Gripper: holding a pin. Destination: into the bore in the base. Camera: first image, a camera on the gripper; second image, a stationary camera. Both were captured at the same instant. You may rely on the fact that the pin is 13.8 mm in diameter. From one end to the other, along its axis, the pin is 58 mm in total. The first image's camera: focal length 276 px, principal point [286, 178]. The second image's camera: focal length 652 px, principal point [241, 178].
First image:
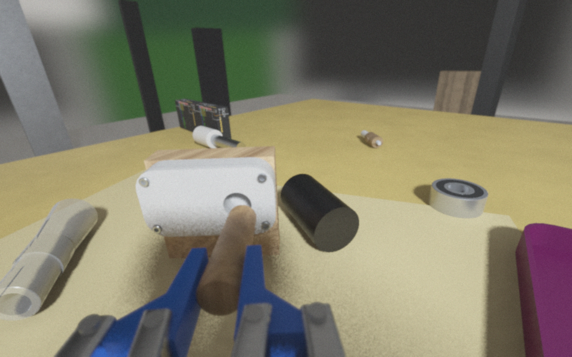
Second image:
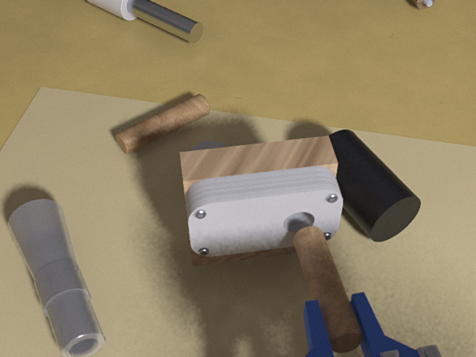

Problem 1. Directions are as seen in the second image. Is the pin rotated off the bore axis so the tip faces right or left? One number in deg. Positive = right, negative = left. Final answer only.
-3
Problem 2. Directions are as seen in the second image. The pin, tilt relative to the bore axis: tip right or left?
left
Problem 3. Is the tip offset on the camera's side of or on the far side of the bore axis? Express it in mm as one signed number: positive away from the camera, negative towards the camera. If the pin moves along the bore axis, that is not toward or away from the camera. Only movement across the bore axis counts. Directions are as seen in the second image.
4
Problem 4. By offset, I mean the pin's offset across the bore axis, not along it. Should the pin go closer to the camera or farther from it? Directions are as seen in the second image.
Closer
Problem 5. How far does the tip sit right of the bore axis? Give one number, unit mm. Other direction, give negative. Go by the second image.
2
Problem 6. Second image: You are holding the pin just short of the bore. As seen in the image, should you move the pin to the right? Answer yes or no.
No
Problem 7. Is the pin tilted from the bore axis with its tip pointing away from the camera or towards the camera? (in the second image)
away
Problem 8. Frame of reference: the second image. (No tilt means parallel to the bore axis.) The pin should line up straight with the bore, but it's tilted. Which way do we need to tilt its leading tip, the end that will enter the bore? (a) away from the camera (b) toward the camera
b
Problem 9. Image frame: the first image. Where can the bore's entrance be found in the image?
[237, 205]
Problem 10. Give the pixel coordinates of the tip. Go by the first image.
[242, 217]
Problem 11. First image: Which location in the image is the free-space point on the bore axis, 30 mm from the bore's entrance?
[226, 242]
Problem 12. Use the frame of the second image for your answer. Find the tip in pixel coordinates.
[307, 236]
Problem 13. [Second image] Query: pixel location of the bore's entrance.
[298, 222]
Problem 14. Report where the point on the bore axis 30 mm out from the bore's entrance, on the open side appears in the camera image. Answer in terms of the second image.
[313, 278]
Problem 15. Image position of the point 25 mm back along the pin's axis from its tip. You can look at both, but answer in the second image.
[322, 278]
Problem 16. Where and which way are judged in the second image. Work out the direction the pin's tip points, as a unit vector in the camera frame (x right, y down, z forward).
[-0.17, -0.63, 0.76]
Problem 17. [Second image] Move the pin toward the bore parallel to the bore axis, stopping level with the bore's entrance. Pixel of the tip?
[305, 226]
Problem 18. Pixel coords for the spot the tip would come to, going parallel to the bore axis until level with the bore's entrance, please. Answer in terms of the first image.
[244, 211]
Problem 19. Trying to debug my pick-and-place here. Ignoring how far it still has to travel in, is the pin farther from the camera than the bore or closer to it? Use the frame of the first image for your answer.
Farther
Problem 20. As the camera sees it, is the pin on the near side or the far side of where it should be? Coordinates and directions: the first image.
the far side
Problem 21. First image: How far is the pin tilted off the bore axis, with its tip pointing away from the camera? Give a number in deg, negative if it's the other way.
9
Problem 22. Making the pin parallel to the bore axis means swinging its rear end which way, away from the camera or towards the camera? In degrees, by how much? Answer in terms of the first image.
9° away
